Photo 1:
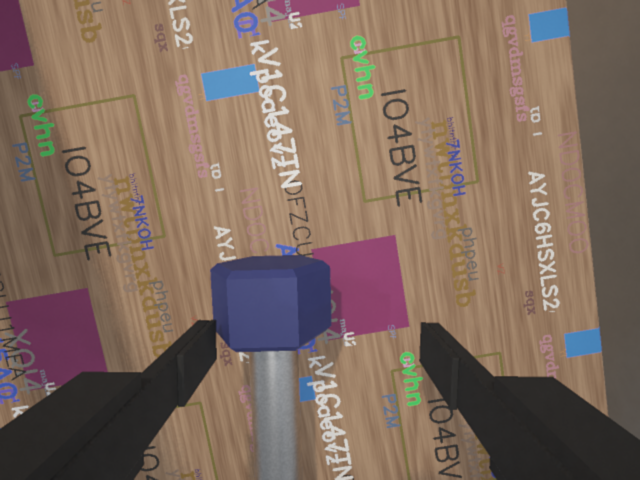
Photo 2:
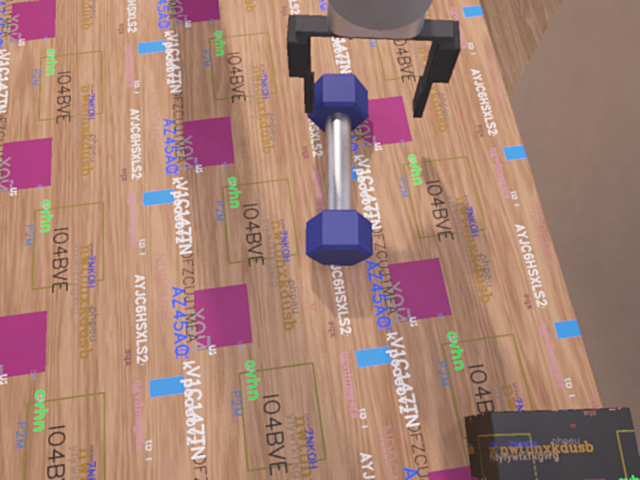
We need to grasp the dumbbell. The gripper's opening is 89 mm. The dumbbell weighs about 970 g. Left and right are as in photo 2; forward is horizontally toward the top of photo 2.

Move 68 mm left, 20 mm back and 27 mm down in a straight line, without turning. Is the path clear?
No.
